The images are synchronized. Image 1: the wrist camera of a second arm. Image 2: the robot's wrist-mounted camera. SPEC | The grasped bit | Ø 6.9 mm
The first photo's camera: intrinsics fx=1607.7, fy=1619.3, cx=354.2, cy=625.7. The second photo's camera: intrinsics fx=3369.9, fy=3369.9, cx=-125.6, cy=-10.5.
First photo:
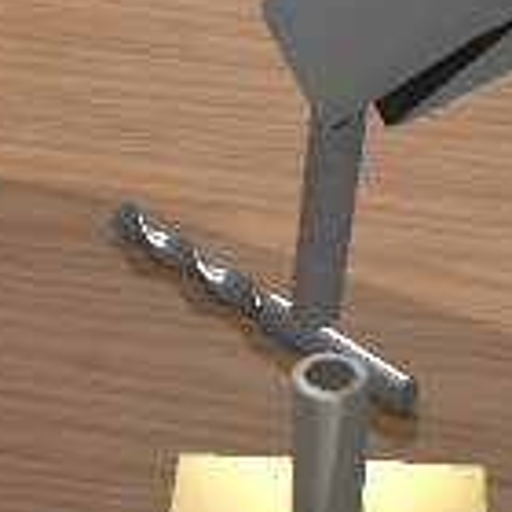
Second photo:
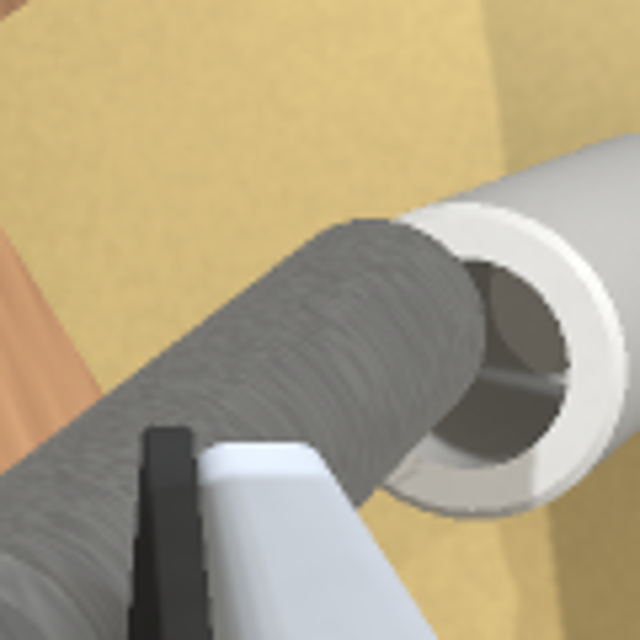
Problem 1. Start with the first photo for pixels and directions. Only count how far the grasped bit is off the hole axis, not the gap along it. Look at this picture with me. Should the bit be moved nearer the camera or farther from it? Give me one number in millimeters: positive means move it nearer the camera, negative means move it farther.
+1.0 mm

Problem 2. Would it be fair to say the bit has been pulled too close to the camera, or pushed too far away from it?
pushed

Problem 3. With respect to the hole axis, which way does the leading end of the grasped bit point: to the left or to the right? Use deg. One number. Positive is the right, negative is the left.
-5

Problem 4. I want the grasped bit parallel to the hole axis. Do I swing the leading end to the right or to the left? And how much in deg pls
5° right

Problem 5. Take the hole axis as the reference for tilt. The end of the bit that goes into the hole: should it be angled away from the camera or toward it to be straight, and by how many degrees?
Toward the camera, 4°

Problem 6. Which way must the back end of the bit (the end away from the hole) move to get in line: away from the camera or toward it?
Away from the camera
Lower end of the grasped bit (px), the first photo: x=314, y=316
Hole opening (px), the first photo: x=330, y=374
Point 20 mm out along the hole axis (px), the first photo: x=333, y=249
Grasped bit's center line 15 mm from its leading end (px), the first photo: x=325, y=223
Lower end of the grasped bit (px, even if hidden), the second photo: x=383, y=319
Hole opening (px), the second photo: x=463, y=363
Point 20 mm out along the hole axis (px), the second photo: x=306, y=453
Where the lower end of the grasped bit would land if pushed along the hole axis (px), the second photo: x=447, y=289
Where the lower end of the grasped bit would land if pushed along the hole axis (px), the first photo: x=313, y=369

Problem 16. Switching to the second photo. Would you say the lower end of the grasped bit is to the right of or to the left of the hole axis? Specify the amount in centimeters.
0.06 cm left
